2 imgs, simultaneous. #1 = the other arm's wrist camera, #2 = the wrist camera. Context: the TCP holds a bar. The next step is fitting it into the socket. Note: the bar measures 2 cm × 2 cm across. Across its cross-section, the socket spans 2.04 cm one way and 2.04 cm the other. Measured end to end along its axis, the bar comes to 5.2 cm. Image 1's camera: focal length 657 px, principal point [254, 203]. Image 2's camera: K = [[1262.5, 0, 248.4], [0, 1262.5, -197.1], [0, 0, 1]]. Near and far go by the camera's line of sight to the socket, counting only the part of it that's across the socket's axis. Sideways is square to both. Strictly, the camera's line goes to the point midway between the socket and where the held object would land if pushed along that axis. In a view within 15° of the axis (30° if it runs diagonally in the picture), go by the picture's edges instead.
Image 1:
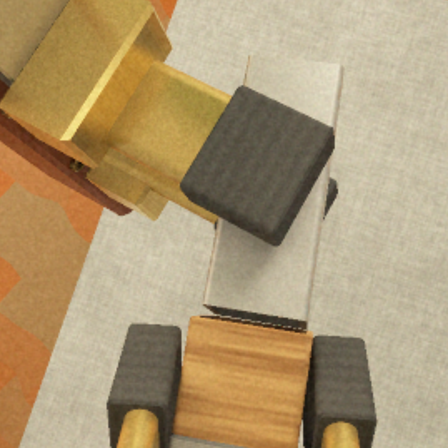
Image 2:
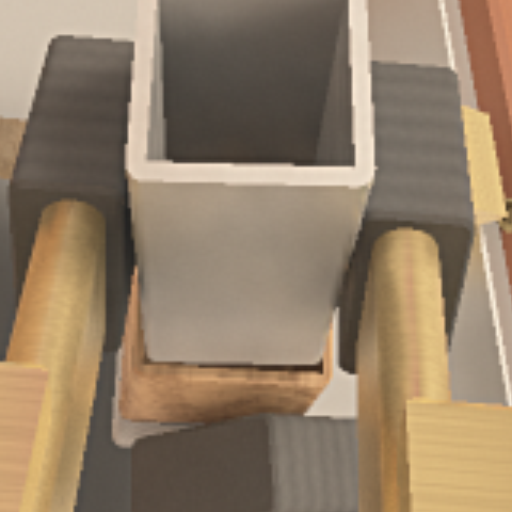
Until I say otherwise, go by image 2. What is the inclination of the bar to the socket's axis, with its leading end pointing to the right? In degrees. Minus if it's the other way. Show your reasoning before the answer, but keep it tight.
Leading end at [235, 272]
50 mm back along its center line: [251, 78]
If it were straight, that would be at [315, 85]
The difference has a component of 61.7 px to the left
At about 11.77 px/mm, that's 61.7 / 11.77 = 5.2 mm
Its back end leans asin(5.2 / 50) = 6° that way, so its leading end points to the right
So: 6

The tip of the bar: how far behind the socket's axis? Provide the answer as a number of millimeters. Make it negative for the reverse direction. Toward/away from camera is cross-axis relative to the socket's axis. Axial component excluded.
0.0

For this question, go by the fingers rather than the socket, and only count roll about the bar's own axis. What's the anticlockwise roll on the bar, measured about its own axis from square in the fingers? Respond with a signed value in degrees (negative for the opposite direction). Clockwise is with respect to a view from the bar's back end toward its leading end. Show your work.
Across its leading end, its midline runs from [149, 270] to [321, 274]
Square in the fingers, that would run from [150, 265] to [321, 280]
So it's rolled about 4° anticlockwise
So: 4

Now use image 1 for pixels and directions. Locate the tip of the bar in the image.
[257, 317]

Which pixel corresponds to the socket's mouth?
[256, 323]

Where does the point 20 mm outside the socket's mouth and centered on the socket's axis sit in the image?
[270, 224]

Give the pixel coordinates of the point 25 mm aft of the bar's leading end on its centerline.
[277, 197]

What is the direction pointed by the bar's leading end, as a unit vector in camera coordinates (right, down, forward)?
[-0.17, 0.95, -0.25]

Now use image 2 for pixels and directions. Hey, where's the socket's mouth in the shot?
[235, 276]

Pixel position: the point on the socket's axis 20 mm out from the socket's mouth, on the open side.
[261, 215]

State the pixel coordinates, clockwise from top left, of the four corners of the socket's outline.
[153, 185], [319, 197], [322, 373], [142, 364]

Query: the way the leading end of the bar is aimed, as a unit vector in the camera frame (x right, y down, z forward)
[-0.03, 0.62, 0.78]

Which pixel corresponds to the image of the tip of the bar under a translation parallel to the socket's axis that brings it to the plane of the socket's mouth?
[234, 276]

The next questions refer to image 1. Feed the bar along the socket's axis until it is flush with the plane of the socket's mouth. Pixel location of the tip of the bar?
[256, 323]
